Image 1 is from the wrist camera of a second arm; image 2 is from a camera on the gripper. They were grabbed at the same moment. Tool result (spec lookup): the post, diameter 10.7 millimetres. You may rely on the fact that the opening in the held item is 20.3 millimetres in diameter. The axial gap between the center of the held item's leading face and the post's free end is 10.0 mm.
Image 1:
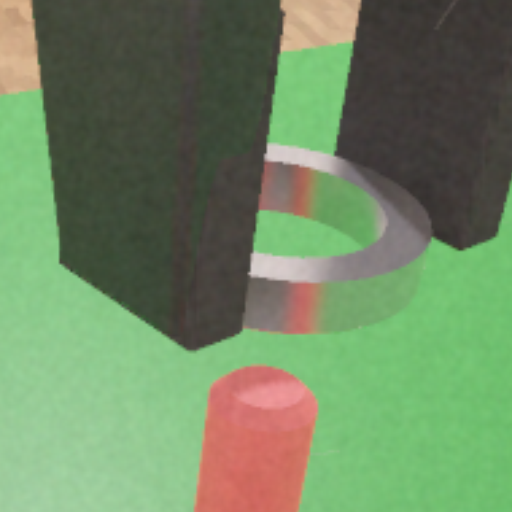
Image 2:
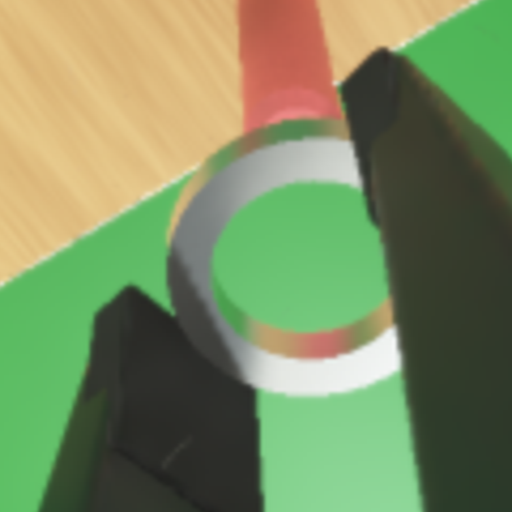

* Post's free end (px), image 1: (265, 386)
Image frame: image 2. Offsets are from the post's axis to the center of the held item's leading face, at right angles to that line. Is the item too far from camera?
Yes
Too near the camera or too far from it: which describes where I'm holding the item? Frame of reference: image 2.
Too far from it.
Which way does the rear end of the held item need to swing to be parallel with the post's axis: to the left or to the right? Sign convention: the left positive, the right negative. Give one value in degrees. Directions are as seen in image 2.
0
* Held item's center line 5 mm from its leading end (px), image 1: (278, 208)
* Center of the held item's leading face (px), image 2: (311, 247)
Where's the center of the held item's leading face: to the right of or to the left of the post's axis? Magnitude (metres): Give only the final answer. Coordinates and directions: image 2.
0.0001 m right
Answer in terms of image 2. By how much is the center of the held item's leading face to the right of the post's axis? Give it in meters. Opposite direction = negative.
+0.0001
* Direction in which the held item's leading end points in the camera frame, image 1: [-0.11, 0.77, 0.63]
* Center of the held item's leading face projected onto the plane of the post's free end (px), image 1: (257, 347)
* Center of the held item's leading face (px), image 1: (271, 257)
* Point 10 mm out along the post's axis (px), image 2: (301, 183)
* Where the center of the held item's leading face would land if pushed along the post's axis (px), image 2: (304, 201)
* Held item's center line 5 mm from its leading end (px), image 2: (314, 272)
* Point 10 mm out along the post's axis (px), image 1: (280, 294)
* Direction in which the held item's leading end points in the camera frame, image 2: [0.01, -0.43, 0.90]
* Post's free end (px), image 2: (295, 141)
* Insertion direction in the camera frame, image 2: [0.00, -0.44, 0.90]
